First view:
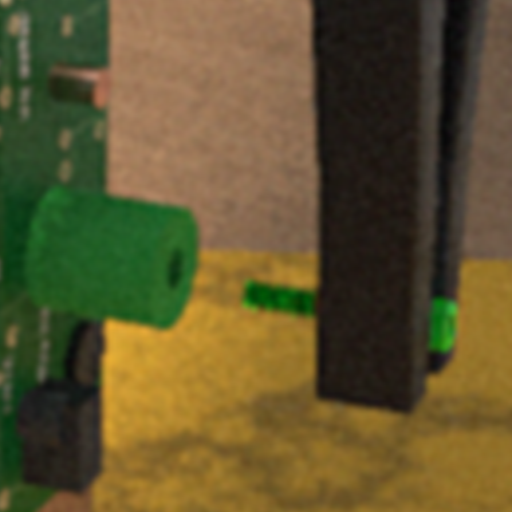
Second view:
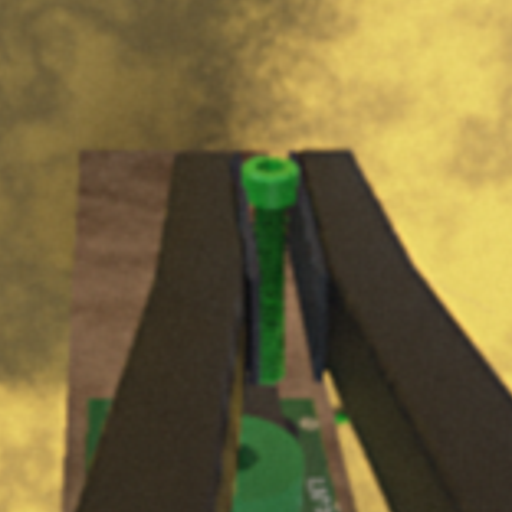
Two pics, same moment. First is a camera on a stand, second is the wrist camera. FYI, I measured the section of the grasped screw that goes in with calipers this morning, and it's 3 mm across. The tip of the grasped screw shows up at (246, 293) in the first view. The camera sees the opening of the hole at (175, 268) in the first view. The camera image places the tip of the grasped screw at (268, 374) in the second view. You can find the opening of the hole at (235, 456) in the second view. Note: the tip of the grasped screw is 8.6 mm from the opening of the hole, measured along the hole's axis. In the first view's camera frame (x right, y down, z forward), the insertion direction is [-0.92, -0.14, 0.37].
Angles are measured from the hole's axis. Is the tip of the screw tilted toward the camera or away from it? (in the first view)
toward
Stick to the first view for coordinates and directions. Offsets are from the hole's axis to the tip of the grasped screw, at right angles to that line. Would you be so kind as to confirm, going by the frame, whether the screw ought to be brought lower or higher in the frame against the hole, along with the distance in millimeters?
Higher, 1 mm
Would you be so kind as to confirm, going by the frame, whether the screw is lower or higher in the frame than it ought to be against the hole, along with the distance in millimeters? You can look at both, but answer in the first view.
Lower, 1 mm
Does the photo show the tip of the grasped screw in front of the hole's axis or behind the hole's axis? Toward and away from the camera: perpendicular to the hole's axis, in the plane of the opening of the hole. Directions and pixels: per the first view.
In front
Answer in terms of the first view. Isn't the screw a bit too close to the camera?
Yes
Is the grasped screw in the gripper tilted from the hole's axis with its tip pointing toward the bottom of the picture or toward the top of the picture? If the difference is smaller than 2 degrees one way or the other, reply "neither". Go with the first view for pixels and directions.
neither
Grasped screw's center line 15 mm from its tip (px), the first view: (394, 317)
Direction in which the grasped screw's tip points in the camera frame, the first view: [-0.94, -0.12, 0.33]
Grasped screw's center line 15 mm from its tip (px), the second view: (269, 225)
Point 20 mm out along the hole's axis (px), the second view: (246, 262)
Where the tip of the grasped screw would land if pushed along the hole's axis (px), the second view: (263, 455)
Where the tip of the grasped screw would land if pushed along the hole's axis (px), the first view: (165, 278)
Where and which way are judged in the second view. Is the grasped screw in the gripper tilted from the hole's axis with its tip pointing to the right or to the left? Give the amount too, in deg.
3 degrees right
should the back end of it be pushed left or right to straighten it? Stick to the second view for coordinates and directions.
right
